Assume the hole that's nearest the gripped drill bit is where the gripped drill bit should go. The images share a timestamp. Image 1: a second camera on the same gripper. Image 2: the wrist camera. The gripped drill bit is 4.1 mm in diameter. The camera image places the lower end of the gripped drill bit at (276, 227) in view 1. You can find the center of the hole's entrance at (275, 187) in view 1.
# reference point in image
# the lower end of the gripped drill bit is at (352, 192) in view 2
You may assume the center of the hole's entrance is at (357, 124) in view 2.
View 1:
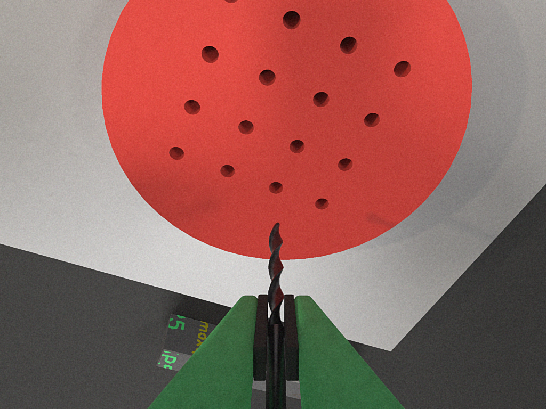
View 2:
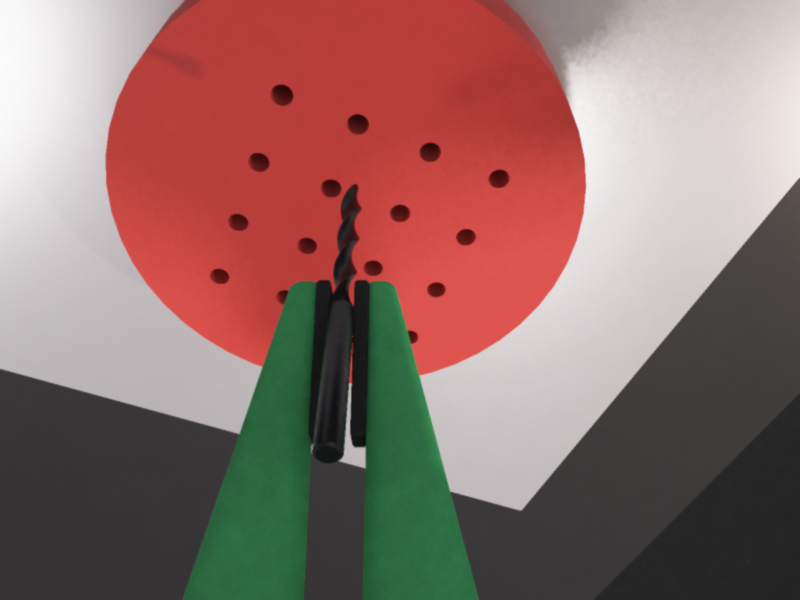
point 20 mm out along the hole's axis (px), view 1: (275, 225)
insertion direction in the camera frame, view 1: [0.00, -0.59, 0.80]
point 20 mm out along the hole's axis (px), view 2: (353, 168)
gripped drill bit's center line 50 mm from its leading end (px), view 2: (336, 368)
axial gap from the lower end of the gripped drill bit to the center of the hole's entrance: 24.5 mm
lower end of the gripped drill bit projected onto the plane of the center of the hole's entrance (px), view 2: (358, 136)
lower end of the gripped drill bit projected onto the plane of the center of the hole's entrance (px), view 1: (276, 181)
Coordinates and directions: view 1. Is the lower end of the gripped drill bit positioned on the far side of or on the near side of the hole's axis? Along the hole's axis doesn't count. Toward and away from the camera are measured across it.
near side
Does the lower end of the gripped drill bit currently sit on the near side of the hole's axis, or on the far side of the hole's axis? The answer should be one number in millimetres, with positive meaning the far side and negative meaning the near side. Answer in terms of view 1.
-2.8
